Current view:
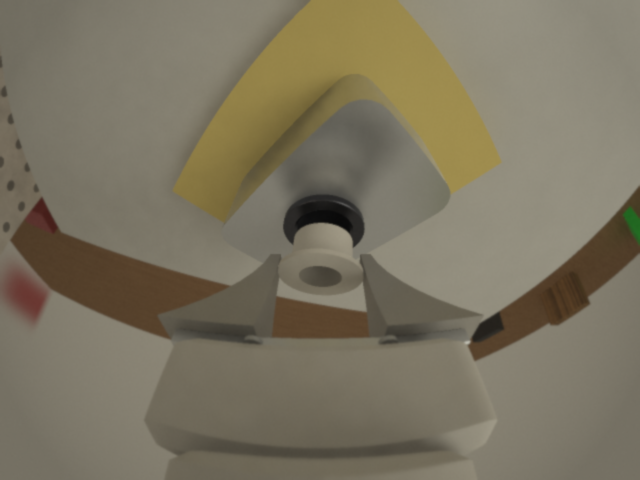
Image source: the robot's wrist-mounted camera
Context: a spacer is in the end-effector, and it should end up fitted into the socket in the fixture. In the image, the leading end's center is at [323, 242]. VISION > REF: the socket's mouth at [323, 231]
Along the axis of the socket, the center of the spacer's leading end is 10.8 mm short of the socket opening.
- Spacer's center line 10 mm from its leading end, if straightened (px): [322, 259]
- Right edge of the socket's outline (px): [350, 232]

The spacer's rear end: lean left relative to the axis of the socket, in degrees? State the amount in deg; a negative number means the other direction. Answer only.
+2

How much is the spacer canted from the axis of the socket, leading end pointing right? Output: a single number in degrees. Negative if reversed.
+2
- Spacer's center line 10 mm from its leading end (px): [321, 260]

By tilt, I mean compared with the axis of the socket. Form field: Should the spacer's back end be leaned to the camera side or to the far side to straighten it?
The back end should be leaned 4° to the camera side.

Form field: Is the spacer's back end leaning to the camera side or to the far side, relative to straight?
The back end leans 4° to the far side.

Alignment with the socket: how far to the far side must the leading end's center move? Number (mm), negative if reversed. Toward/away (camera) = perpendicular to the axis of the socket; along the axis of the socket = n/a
+4.5

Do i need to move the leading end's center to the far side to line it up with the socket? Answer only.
Yes
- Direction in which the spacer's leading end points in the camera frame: [0.07, -0.79, 0.61]
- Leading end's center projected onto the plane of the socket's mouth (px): [324, 225]
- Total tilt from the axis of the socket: 4°
